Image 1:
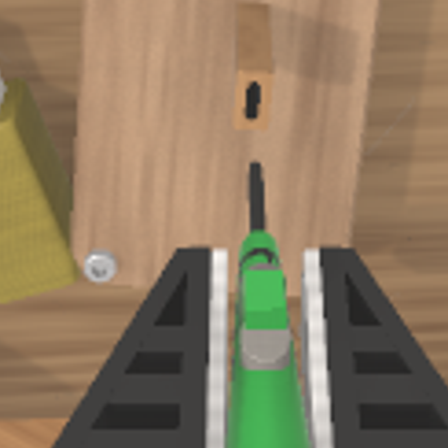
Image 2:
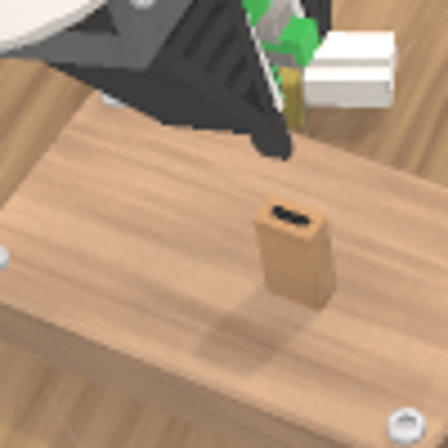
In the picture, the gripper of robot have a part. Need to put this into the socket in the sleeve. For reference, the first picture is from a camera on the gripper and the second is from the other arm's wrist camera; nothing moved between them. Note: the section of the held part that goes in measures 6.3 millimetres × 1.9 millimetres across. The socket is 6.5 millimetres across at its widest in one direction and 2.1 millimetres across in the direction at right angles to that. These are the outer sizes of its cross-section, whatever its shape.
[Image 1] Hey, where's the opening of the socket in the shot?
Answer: x=252, y=101

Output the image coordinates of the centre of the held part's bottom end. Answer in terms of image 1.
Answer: x=255, y=174

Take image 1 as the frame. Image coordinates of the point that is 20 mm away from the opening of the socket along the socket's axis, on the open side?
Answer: x=255, y=206

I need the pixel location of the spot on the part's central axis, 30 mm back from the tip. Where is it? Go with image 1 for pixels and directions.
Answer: x=266, y=412

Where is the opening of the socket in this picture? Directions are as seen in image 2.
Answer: x=290, y=216

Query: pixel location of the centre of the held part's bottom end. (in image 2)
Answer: x=275, y=154

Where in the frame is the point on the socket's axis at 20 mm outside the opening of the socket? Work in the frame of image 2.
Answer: x=275, y=125

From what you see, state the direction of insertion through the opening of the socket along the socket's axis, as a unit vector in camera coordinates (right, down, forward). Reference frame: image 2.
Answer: [-0.01, 0.52, 0.85]

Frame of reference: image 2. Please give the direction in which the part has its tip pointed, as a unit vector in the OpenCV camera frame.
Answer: [0.10, 0.53, 0.84]

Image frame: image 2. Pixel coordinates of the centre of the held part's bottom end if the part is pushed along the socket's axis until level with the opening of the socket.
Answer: x=285, y=216

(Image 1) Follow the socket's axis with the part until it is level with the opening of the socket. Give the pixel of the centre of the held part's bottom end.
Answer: x=253, y=105
